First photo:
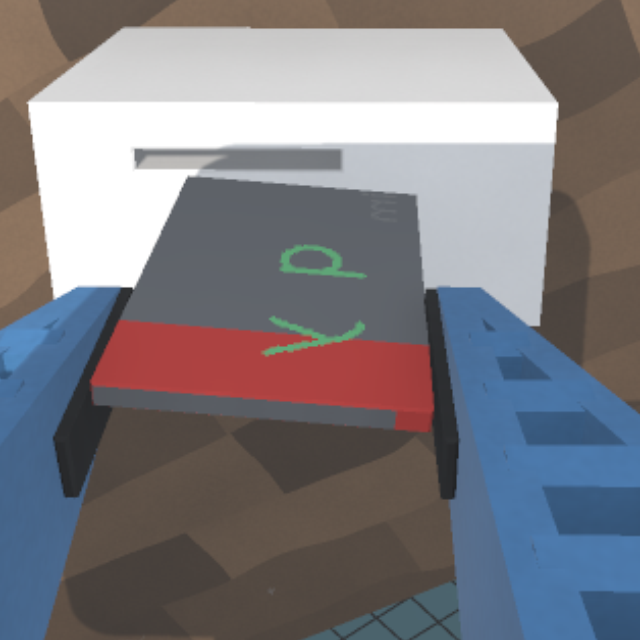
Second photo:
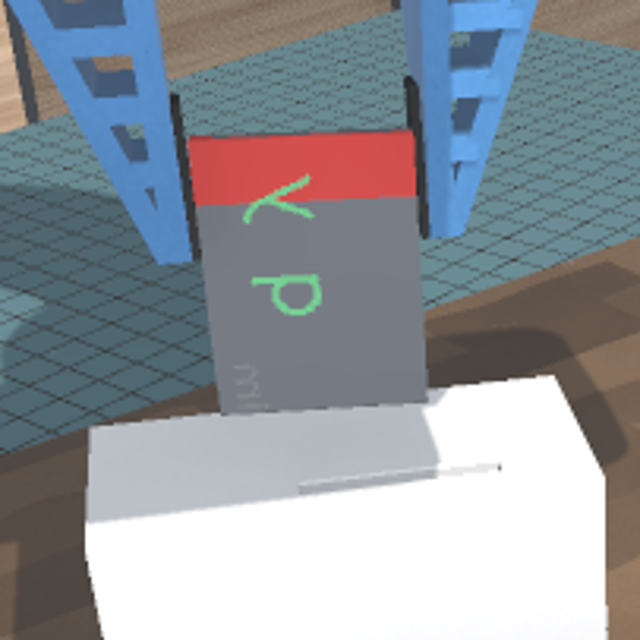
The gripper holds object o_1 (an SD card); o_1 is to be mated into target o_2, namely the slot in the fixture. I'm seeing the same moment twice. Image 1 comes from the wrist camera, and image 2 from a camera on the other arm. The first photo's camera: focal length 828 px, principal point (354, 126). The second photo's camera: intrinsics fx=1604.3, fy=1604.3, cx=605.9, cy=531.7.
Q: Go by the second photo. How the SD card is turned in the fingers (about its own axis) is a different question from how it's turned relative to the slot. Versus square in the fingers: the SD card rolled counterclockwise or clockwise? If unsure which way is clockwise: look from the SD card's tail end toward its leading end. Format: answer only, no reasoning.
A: clockwise
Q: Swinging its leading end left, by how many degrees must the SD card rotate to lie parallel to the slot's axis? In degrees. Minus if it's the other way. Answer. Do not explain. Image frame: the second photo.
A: -0.8
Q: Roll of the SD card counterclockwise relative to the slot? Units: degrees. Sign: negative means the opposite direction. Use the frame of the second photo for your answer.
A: -4.6
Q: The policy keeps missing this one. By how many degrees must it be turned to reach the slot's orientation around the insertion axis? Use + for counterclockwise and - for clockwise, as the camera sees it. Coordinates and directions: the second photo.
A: 4.6°
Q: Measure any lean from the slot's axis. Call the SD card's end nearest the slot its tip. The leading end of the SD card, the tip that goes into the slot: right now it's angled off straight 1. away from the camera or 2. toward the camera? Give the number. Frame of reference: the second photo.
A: 2
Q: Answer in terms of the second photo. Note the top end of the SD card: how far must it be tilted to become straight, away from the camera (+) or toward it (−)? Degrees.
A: -4.6°
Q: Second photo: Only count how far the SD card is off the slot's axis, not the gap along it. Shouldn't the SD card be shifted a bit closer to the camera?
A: No
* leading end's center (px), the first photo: (301, 193)
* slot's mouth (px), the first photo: (237, 160)
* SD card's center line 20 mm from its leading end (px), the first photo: (280, 306)
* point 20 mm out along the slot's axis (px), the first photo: (207, 236)
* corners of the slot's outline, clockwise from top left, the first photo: (133, 150), (340, 150), (340, 171), (135, 170)
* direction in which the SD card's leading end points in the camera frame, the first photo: [0.03, -0.40, 0.92]
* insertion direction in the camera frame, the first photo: [0.01, -0.32, 0.95]
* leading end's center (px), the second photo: (325, 406)
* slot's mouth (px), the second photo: (401, 476)
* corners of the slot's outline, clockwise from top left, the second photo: (300, 483), (498, 459), (502, 469), (302, 493)
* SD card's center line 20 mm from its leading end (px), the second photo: (310, 240)
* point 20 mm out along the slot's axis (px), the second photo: (390, 326)
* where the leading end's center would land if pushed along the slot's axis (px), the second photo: (333, 487)
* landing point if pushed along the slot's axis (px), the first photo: (308, 155)
